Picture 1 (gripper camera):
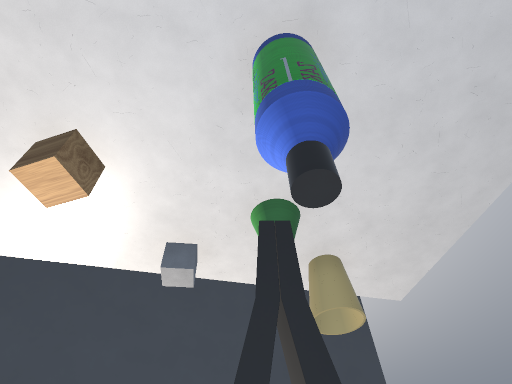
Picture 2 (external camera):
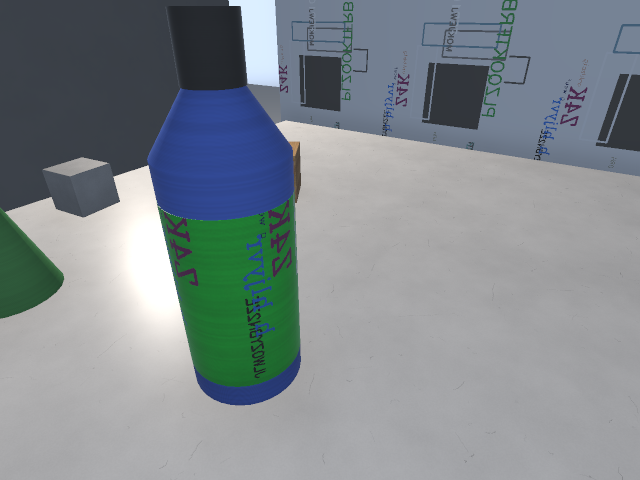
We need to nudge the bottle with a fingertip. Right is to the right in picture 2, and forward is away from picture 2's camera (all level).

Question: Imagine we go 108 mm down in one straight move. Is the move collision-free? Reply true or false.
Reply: false
